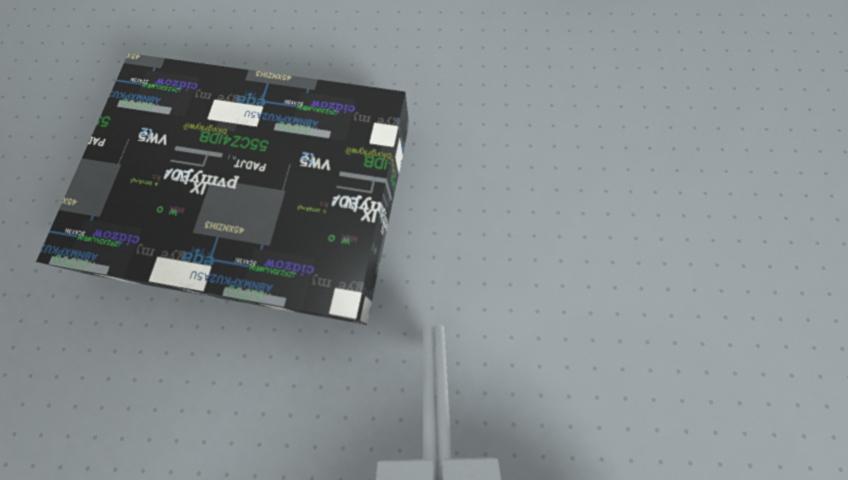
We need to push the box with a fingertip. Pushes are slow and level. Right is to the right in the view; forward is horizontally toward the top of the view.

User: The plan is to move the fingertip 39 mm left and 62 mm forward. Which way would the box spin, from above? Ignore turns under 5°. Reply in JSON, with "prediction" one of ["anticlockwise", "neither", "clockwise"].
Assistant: {"prediction": "anticlockwise"}

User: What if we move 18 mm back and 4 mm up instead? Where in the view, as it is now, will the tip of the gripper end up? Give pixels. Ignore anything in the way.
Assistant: (434, 391)

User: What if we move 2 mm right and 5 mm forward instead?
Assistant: (438, 328)

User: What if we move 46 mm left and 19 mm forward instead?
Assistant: (316, 290)

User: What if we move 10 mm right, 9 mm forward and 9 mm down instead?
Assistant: (458, 317)
